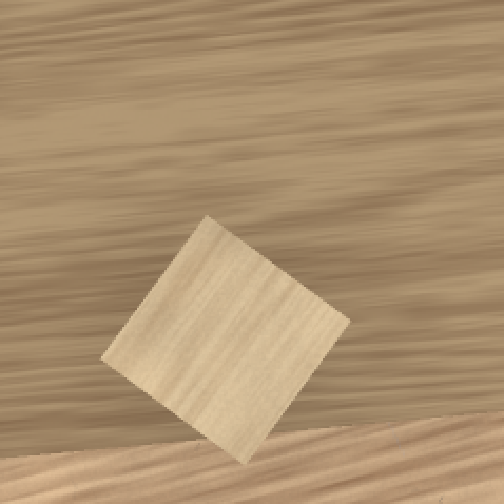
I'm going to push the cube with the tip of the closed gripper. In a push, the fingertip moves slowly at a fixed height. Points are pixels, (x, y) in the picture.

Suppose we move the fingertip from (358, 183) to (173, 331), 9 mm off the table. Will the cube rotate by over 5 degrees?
Yes
